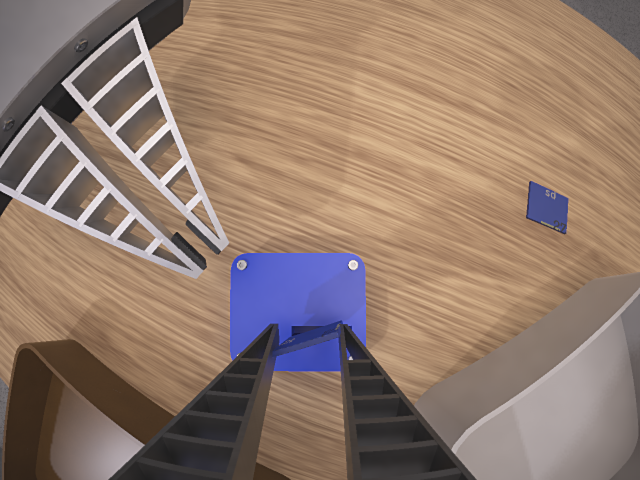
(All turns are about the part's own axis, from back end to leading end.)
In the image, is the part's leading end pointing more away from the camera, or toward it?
Away

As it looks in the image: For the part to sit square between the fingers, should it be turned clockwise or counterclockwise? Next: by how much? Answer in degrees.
19 deg clockwise

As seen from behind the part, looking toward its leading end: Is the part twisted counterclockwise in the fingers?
Yes

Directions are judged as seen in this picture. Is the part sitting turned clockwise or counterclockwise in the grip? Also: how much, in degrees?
19 deg counterclockwise
